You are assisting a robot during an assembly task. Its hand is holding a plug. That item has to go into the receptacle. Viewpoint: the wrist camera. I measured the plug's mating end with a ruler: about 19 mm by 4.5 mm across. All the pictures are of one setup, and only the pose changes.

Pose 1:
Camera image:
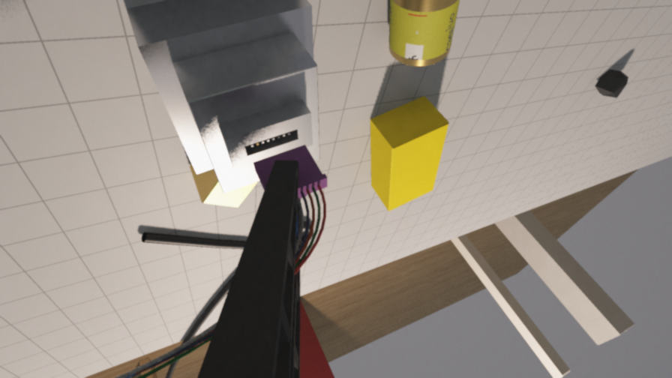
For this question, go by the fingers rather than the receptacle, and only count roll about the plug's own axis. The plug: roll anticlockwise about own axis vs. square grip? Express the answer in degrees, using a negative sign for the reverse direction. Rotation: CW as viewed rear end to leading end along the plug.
0.0
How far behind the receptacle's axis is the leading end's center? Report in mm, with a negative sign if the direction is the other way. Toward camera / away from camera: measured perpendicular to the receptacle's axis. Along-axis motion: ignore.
0.0
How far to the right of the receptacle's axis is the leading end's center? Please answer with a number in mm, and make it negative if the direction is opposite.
0.0
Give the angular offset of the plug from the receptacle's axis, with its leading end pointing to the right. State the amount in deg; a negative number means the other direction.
0.0
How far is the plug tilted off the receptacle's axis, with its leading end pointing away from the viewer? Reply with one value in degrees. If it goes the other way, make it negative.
0.0
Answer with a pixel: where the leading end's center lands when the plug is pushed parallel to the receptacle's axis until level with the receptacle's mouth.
[272, 142]
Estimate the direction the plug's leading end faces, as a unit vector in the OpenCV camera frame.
[-0.43, -0.74, 0.52]

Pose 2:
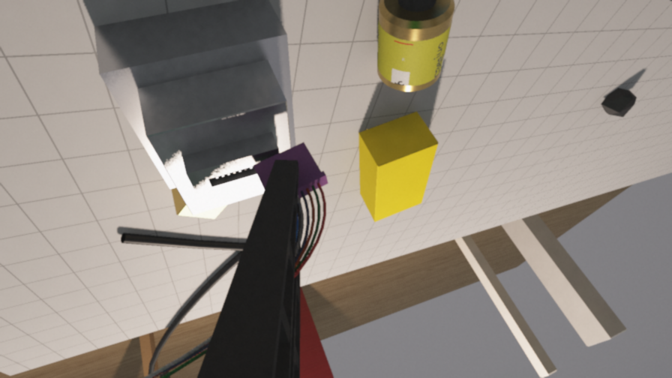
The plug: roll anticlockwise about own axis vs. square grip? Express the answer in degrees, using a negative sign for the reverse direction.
+8.4
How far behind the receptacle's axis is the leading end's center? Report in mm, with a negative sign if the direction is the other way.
-3.4
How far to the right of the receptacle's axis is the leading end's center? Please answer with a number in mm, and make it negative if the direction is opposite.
+15.6
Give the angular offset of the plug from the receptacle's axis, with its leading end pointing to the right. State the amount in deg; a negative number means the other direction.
-4.0
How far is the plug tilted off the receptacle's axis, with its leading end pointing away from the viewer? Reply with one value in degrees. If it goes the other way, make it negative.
+3.2
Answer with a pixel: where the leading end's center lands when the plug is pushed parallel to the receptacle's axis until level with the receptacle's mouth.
[279, 154]
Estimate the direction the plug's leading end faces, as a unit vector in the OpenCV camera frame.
[-0.43, -0.74, 0.52]

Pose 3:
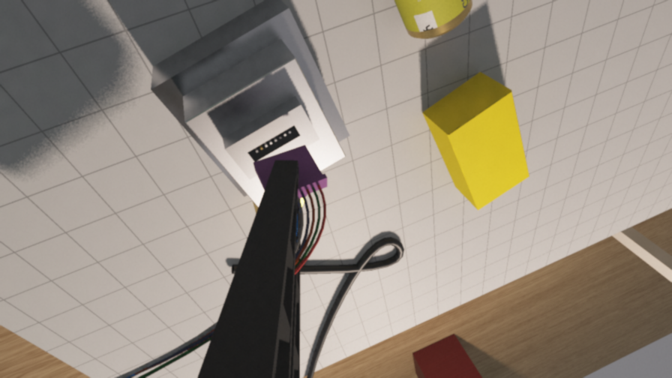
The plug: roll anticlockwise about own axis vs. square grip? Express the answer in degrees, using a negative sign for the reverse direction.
0.0
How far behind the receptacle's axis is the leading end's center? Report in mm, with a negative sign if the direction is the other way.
-0.1
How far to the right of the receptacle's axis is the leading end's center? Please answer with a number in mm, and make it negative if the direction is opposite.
+0.1
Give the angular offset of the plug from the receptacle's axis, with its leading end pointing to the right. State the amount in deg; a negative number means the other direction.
-3.7
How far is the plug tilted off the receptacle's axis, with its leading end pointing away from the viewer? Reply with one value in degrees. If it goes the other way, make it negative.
-15.6
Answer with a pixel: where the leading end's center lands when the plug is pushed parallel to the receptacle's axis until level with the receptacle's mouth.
[274, 143]
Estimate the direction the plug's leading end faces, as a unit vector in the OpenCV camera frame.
[-0.43, -0.74, 0.52]

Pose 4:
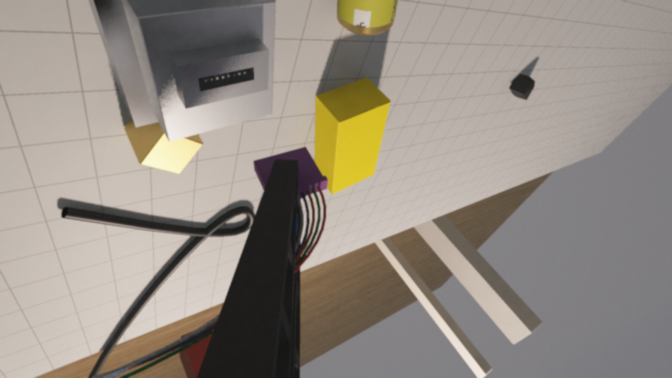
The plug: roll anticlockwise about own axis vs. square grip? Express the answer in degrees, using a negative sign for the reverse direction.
-5.4
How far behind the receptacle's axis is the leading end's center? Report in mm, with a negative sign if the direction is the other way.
+16.3
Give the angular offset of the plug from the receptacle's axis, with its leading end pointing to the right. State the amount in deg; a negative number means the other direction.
+5.8
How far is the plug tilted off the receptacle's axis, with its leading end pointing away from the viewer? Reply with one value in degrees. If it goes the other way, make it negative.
+3.0
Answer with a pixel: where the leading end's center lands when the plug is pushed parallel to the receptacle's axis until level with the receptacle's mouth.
[246, 109]
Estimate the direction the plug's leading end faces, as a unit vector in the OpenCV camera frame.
[-0.43, -0.74, 0.52]
